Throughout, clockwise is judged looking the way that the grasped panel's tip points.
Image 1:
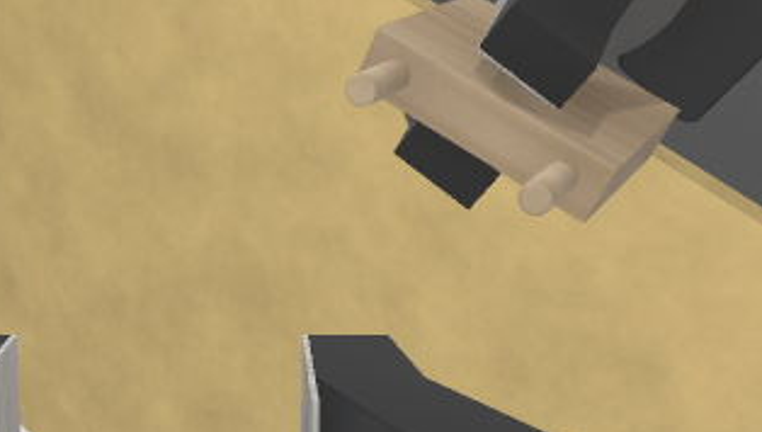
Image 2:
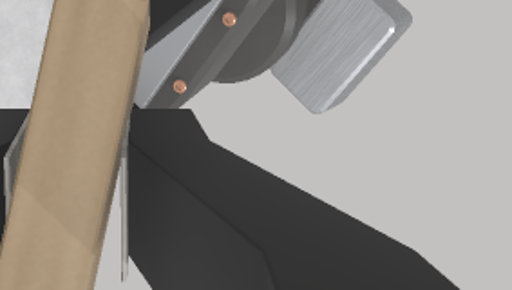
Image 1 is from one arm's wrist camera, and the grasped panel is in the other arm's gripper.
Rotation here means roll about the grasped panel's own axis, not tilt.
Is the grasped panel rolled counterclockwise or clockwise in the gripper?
Clockwise

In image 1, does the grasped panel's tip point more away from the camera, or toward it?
Toward

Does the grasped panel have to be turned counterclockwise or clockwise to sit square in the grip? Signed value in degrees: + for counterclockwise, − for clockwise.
+12
